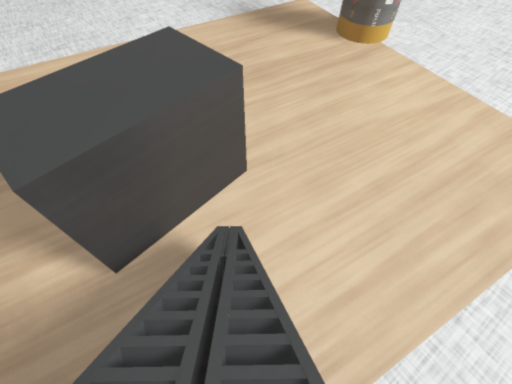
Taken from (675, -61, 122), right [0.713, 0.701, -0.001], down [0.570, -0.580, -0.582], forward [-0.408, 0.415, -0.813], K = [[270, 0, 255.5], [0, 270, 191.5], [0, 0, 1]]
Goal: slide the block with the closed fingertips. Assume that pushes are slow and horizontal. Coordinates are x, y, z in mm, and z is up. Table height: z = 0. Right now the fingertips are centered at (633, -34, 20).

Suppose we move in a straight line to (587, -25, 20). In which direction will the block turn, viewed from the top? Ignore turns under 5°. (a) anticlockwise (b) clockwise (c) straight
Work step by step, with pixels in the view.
The push goes from (230, 240) to (180, 168).
In the view, it goes mostly up.
The center of mass is at (142, 148). Projected to the push's height, it's at (150, 165).
The push's line passes right of the center of mass.
Pushing up, right of the center of mass, turns it counterclockwise.
Answer: a
